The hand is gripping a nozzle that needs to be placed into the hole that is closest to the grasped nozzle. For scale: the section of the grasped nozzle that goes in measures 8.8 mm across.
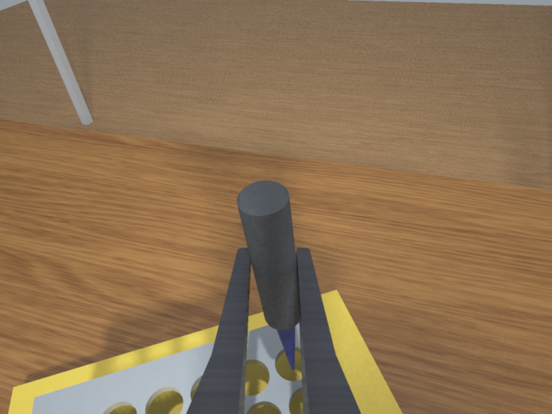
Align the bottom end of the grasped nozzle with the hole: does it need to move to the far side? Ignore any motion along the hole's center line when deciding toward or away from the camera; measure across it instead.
Yes
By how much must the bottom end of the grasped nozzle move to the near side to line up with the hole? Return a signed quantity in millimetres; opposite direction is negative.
-4.1
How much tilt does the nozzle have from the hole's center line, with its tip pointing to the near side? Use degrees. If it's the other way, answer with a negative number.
0
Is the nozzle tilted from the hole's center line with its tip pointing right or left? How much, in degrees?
4° right
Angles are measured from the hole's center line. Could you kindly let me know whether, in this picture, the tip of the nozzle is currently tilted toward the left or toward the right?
The tip is tilted toward the right.
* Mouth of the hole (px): (292, 363)
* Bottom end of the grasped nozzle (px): (293, 368)
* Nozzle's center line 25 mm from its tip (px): (288, 340)
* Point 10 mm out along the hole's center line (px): (292, 353)
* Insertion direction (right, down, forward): [0.05, 0.74, 0.67]
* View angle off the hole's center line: 25°
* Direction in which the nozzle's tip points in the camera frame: [0.11, 0.73, 0.67]
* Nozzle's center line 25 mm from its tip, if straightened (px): (292, 340)
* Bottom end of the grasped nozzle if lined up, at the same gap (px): (292, 359)
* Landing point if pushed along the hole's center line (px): (293, 372)
